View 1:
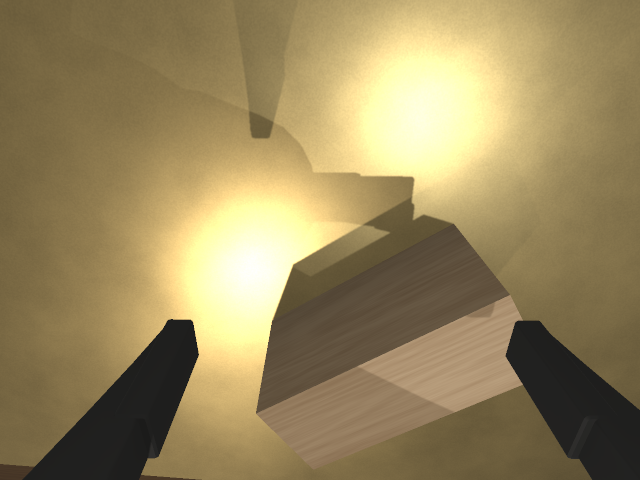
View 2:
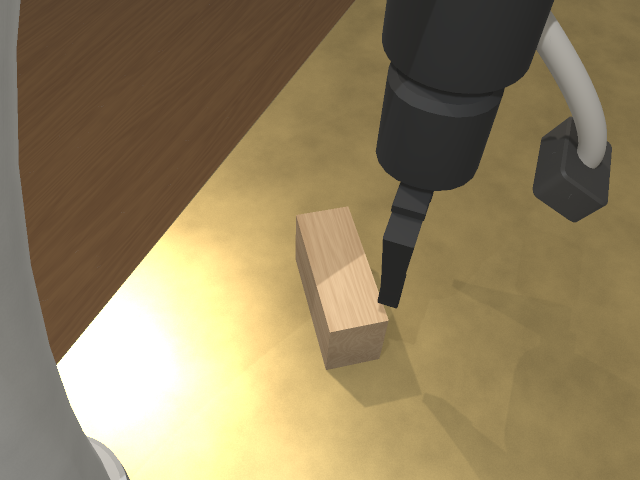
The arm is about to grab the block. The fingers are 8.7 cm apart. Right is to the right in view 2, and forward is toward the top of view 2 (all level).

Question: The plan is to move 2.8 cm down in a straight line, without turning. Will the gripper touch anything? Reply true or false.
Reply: true
